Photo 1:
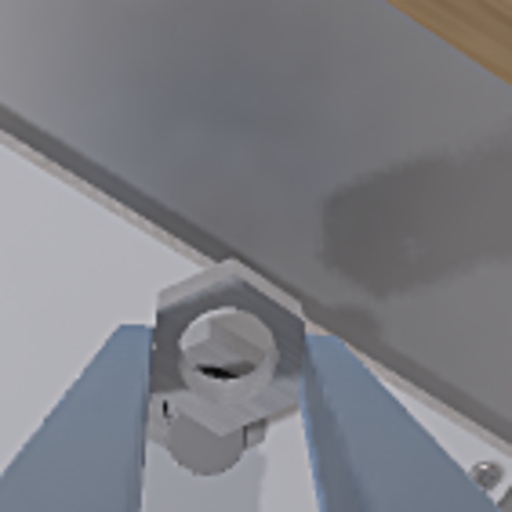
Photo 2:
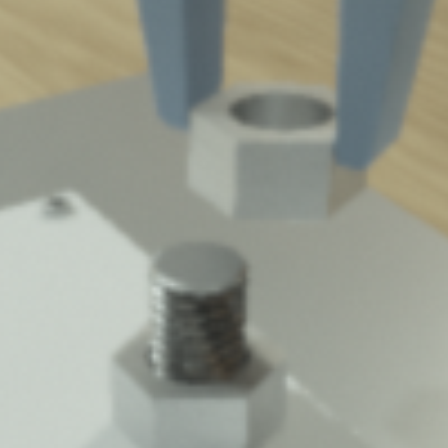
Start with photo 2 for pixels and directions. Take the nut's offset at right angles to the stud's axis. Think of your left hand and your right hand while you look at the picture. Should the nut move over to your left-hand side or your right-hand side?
It should move over to the left-hand side.
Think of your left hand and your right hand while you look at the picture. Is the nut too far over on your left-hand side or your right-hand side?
It's too far over on the right-hand side.
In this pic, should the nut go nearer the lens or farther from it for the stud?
Nearer
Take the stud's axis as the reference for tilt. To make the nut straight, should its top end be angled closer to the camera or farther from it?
It should be angled closer to the camera.
